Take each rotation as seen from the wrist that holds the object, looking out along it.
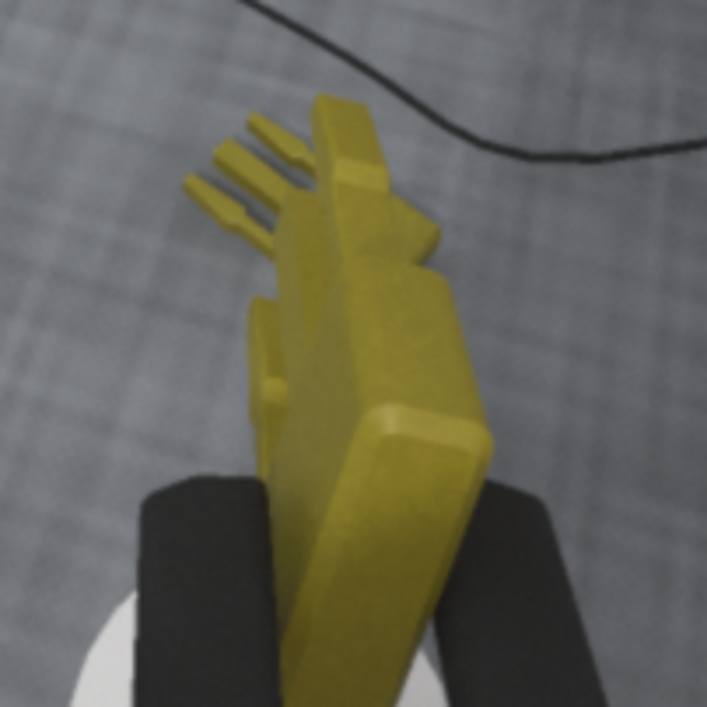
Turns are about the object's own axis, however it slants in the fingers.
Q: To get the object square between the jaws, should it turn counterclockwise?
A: Yes

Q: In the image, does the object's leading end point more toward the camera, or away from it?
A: Away

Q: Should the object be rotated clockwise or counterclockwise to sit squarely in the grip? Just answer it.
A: Counterclockwise
